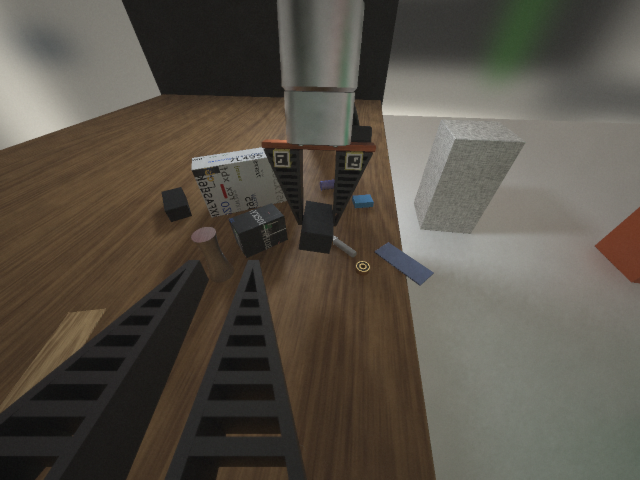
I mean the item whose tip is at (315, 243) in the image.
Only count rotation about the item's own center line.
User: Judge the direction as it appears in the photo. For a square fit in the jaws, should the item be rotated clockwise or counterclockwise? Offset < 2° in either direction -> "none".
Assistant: Counterclockwise
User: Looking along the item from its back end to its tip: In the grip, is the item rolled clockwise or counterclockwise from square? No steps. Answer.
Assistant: Counterclockwise
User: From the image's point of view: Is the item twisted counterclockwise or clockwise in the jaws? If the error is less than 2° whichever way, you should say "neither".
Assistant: Clockwise
